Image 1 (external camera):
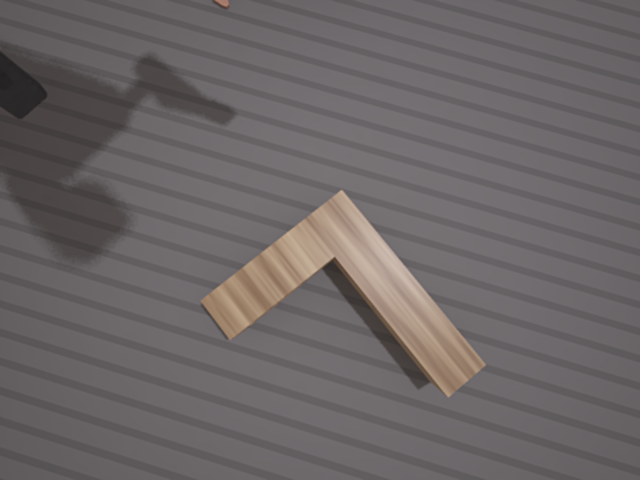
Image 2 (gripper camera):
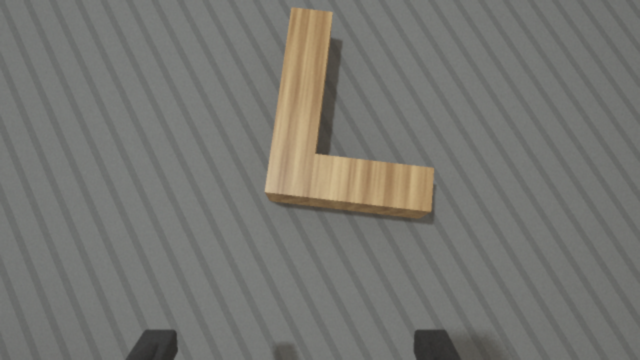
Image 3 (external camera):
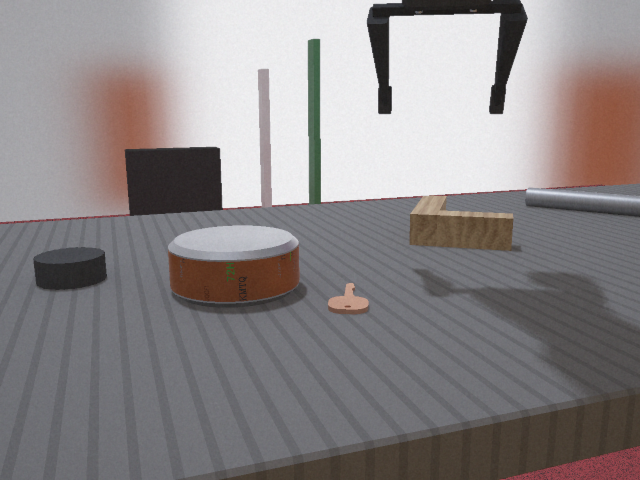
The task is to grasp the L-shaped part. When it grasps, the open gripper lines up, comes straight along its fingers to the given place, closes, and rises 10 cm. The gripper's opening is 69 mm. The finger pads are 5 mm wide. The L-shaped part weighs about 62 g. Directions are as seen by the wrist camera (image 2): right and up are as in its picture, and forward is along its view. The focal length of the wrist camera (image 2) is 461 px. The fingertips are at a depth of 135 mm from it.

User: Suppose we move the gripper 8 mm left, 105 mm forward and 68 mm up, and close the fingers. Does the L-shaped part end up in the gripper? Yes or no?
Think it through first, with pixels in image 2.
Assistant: Open fingertips: (223, 139) and (356, 139)
Their height above the table: 25 mm
Way in: clear.
The fingers overlap it by 3 mm from their tips.
Width at the pads: 23 mm
Once gripped, the pads press on it about 5° from head-on.
Weight: about 62 g
Center of mass: (325, 136)
The pads can hold that.
Answer: Yes

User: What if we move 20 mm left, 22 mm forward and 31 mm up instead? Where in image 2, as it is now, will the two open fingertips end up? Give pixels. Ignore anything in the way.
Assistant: (139, 227) and (342, 228)

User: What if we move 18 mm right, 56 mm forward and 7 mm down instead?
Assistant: (263, 310) and (430, 310)

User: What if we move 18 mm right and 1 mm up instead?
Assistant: (238, 338) and (473, 338)

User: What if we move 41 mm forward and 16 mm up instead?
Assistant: (210, 262) and (391, 262)
